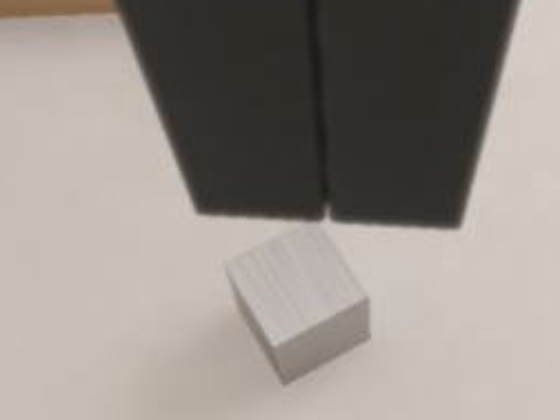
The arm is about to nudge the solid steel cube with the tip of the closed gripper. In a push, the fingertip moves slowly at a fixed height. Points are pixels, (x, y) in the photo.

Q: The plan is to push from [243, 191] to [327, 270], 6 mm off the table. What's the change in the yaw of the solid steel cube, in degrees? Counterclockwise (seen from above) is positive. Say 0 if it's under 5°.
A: -35
